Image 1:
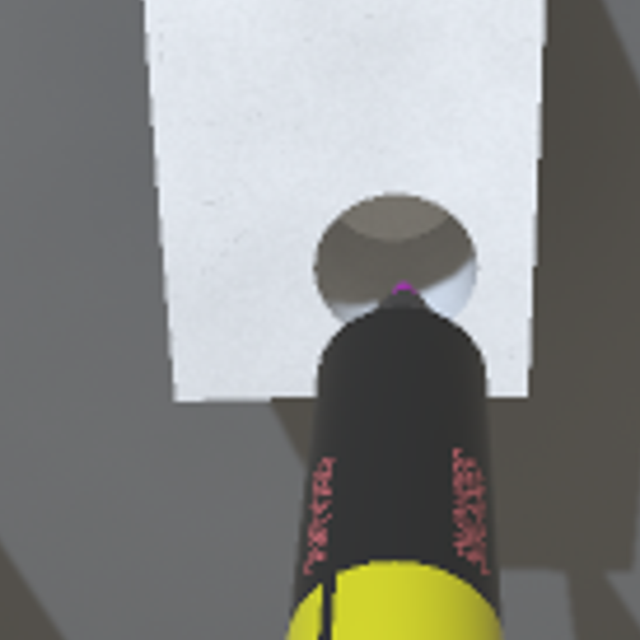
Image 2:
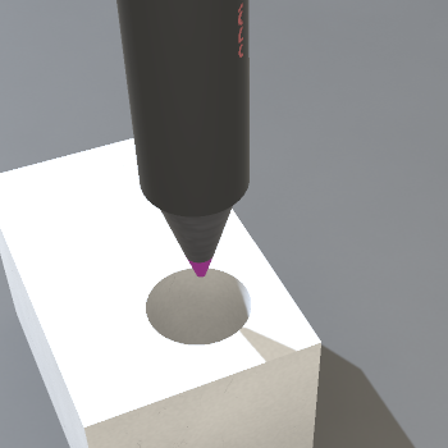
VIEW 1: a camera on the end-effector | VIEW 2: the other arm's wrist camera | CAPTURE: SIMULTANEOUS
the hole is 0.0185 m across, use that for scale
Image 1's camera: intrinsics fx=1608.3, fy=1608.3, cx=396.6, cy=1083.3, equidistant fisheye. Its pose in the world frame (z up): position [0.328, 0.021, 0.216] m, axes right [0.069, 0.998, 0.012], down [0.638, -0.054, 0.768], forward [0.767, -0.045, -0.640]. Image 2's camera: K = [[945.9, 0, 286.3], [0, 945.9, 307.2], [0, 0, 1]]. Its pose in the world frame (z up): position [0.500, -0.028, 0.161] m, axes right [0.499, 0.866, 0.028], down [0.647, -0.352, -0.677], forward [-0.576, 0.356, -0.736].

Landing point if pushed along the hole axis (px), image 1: (403, 266)
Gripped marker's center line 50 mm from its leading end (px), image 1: (398, 534)
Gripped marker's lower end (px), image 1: (404, 289)
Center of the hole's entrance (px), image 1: (395, 268)
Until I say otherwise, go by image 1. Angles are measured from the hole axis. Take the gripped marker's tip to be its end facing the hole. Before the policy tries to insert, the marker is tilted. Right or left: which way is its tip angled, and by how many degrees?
Right, 2 degrees
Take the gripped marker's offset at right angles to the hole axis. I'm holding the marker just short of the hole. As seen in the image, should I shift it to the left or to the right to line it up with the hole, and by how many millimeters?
To the left, 0.8 mm
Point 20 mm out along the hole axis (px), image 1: (398, 336)
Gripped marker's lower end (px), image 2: (201, 273)
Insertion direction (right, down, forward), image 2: [-0.03, 0.68, 0.74]
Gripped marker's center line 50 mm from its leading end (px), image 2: (184, 17)
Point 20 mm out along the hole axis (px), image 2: (193, 219)
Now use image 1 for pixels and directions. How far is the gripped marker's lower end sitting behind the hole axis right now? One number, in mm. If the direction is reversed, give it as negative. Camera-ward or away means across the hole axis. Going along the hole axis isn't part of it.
-0.2
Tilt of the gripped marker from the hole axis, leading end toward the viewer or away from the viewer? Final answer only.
Toward
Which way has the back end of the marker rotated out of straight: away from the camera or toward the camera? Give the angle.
Away from the camera, 3°
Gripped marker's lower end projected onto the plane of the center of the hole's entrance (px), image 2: (202, 302)
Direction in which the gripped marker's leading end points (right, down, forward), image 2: [-0.03, 0.63, 0.77]
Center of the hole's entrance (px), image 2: (198, 304)
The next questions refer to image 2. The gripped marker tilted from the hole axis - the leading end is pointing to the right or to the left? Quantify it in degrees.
0°
